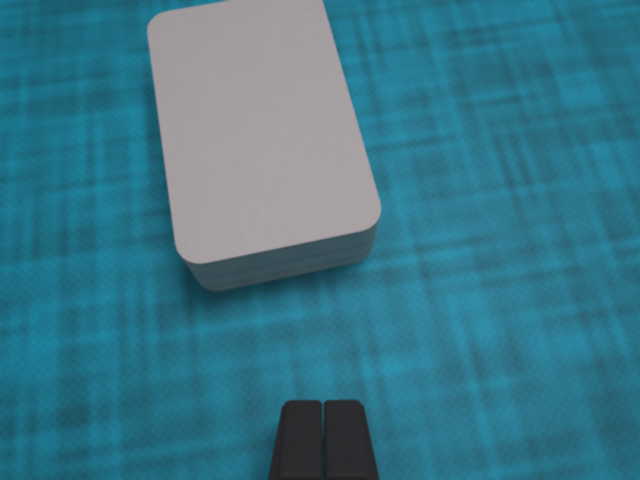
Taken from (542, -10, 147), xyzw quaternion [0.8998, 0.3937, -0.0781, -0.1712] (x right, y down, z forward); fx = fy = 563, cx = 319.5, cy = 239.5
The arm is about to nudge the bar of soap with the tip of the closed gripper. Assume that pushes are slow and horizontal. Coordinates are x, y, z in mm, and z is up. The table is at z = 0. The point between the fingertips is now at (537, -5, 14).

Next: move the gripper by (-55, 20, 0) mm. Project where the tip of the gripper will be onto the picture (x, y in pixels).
(236, 208)

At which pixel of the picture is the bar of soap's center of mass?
(260, 135)

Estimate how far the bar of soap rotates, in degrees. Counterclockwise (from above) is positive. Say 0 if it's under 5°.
-13
